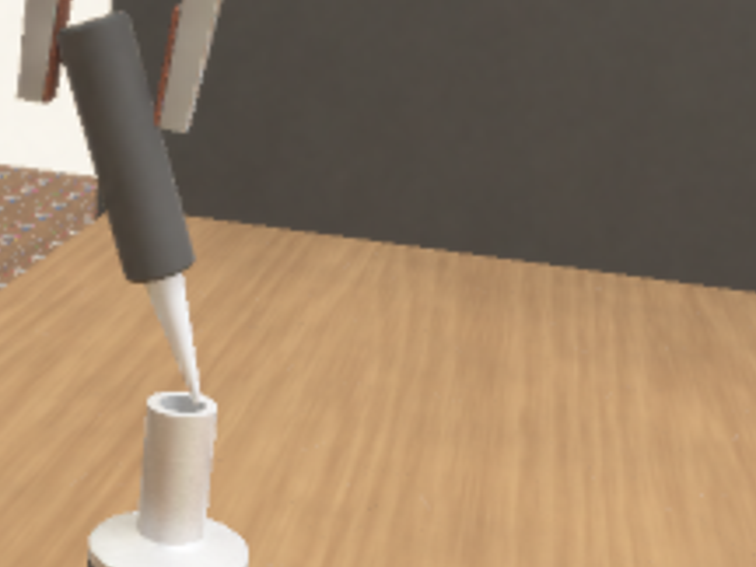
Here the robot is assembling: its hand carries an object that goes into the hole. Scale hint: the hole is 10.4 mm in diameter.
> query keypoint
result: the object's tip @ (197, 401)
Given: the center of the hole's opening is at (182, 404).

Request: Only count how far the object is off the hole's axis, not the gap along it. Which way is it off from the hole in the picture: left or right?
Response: Right
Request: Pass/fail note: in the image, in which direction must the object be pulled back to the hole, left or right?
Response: Left
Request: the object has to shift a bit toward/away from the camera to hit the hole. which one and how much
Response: away, 3.6 mm
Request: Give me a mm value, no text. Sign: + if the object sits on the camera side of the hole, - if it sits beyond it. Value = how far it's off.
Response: 3.6
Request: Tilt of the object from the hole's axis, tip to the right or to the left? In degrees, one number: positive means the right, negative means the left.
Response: 20
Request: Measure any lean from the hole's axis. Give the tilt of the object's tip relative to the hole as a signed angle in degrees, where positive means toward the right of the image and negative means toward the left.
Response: +20°
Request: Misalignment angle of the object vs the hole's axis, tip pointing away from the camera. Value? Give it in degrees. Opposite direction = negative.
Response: -2
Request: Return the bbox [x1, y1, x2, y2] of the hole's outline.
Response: [158, 395, 206, 413]
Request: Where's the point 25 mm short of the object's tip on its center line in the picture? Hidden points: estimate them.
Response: (166, 290)
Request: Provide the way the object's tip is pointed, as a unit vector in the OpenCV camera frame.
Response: [0.28, 0.93, 0.26]
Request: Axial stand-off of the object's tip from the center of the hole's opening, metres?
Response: 0.0022 m
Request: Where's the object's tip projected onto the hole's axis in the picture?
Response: (183, 394)
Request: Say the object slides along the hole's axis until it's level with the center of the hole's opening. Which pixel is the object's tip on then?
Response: (196, 411)
